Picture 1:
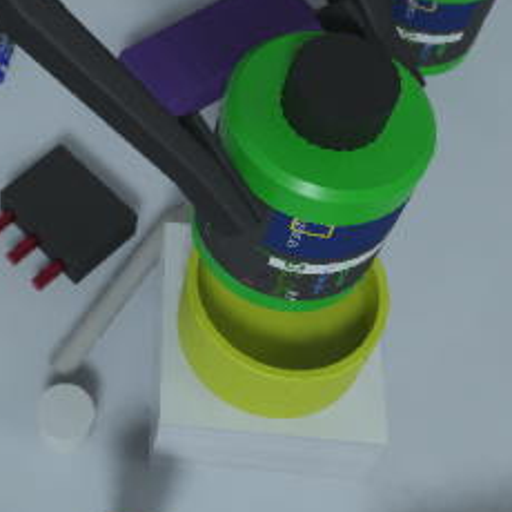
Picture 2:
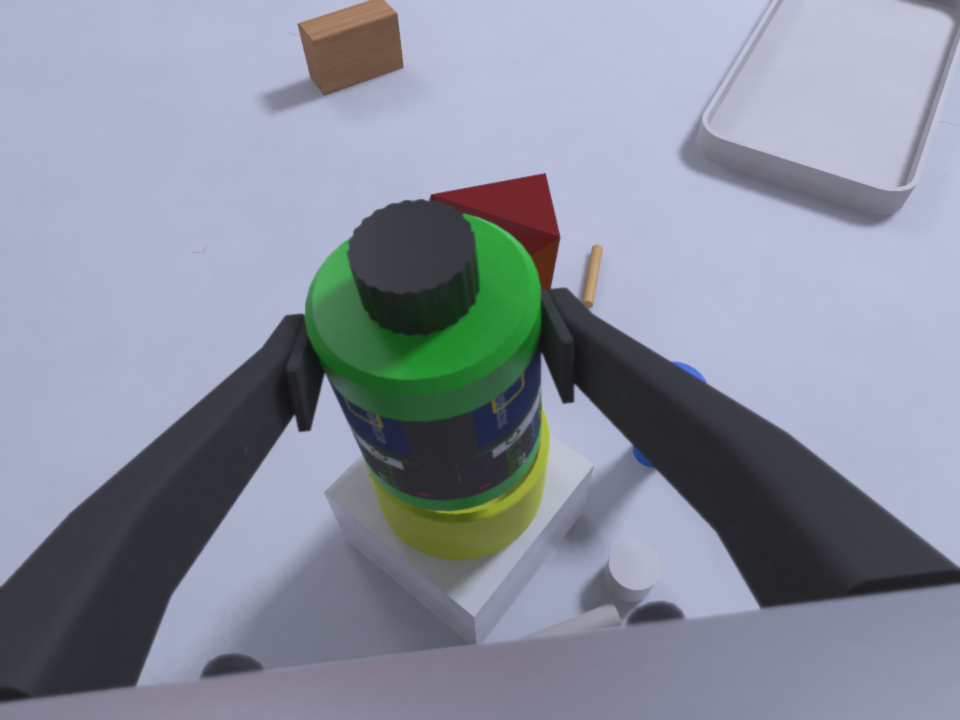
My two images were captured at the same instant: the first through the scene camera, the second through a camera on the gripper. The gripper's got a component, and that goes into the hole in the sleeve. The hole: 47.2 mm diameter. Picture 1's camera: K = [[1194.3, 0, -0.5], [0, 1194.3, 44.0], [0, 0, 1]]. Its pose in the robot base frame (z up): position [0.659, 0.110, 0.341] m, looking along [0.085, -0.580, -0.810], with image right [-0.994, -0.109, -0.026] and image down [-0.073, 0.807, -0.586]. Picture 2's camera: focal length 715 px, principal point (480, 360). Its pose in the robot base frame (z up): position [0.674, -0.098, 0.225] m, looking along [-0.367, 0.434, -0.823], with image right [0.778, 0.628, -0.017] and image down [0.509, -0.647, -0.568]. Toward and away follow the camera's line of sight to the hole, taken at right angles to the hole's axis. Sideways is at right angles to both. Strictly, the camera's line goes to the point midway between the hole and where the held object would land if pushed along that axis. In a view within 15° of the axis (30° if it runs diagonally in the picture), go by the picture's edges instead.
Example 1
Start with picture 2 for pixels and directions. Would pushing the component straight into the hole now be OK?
No. Tilt the component's rear end 3° to the right, pivoting on its leading end. Shift the component 1.1 mm to the right and 7.6 mm further from the camera. Then guide it straight in.
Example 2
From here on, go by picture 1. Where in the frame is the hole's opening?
(287, 283)
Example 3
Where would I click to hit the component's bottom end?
(279, 232)
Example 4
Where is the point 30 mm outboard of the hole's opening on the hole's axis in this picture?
(308, 230)
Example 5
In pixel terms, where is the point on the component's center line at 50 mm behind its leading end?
(326, 122)
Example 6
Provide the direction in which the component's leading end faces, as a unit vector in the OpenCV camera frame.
[-0.02, 0.61, 0.79]
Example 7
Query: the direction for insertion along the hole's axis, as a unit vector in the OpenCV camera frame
[0.03, 0.59, 0.81]
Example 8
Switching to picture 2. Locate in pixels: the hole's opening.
(456, 434)
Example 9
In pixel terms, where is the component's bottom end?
(451, 429)
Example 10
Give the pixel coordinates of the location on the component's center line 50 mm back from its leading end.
(424, 306)
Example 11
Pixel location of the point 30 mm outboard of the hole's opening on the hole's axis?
(451, 374)
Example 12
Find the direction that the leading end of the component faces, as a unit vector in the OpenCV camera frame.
[0.08, 0.57, 0.82]
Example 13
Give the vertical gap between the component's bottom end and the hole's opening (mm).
16.2 mm
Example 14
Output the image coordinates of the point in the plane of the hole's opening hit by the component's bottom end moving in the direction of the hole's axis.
(454, 458)
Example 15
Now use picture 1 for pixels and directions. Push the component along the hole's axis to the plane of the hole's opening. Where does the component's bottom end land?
(269, 260)
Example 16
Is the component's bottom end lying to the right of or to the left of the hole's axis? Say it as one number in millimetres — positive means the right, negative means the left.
-6.4
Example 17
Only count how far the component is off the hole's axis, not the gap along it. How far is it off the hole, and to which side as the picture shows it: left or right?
6.4 mm to the left
